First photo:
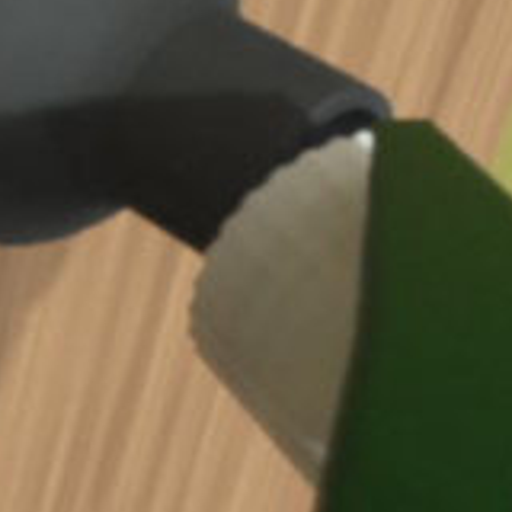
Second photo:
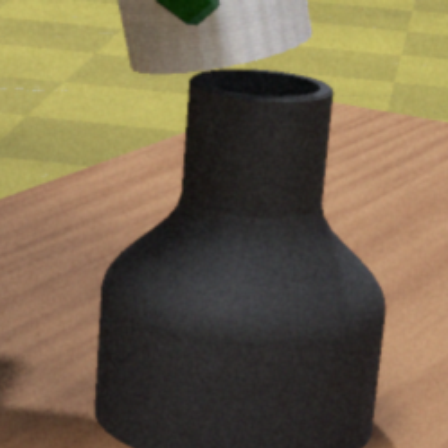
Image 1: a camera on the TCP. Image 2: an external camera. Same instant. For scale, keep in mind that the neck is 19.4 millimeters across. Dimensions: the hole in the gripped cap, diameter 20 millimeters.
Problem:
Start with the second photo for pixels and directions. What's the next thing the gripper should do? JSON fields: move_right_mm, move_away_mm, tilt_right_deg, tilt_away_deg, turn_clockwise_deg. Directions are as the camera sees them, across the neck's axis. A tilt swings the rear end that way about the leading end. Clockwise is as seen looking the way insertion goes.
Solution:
{"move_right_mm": 5.7, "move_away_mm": 0.5, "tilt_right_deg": 14, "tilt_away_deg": 0, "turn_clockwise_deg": 0}
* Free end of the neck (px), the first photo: (324, 195)
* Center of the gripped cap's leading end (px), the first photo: (315, 260)
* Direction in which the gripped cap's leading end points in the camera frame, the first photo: [-0.52, -0.62, 0.59]
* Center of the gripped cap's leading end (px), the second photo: (221, 50)
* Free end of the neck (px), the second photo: (261, 83)
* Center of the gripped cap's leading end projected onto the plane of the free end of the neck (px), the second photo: (218, 80)
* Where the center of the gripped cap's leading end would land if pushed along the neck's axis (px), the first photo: (278, 237)
